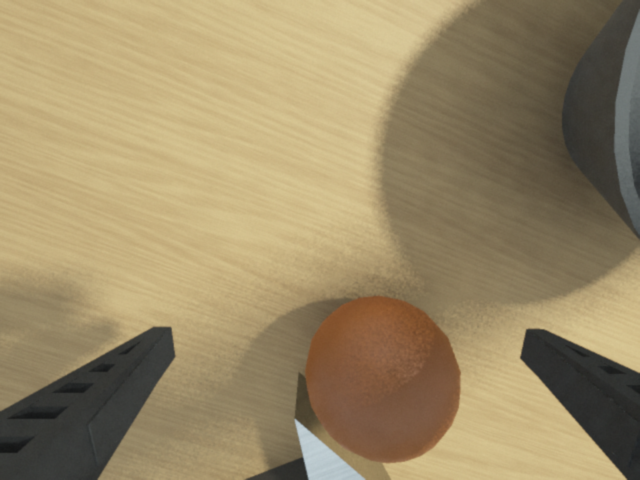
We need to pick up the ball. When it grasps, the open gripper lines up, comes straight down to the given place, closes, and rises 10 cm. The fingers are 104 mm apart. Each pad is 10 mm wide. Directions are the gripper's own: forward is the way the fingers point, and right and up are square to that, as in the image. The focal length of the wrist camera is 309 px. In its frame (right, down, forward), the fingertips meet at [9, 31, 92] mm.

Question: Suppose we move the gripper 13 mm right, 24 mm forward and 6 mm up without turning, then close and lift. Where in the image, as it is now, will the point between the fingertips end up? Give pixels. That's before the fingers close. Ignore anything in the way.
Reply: [378, 289]

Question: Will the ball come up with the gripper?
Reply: No

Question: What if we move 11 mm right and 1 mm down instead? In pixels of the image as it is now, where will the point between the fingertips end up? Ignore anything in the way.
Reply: [385, 344]

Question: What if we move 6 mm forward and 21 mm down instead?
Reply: [345, 387]
